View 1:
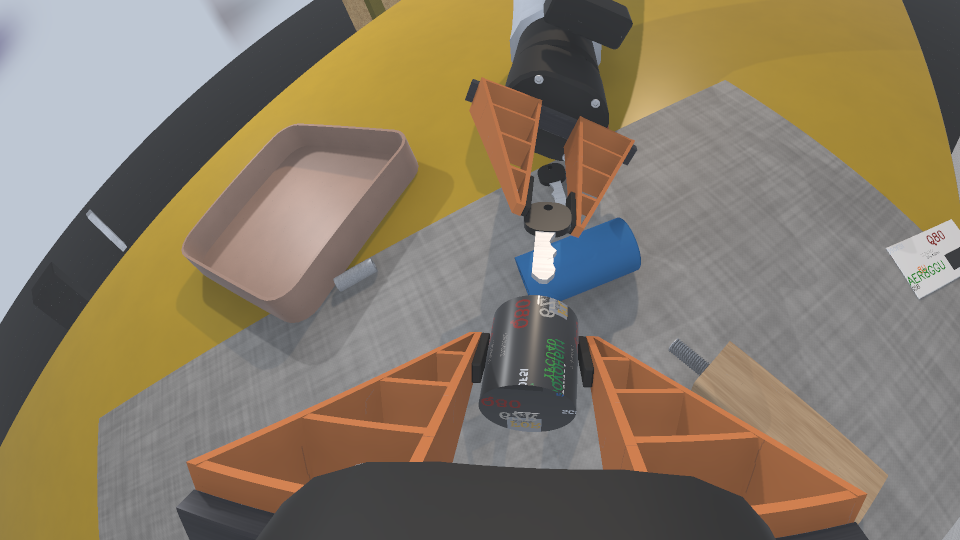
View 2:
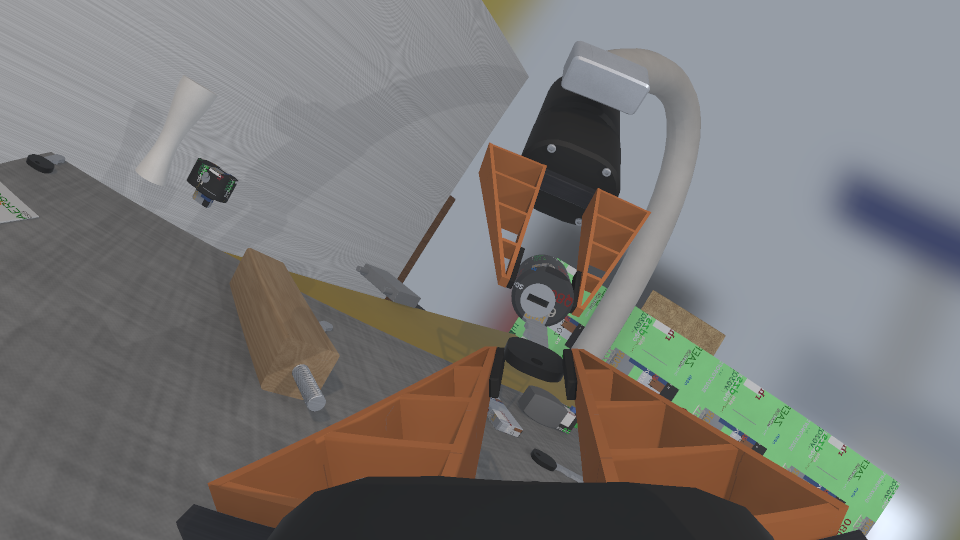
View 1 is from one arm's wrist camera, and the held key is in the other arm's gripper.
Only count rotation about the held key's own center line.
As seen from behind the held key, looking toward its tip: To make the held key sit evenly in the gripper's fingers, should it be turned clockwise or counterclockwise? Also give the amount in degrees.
counterclockwise, 22°

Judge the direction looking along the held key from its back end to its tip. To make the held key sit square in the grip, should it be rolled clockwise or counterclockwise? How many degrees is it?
counterclockwise, 22°

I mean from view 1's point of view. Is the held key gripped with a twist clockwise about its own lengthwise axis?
no
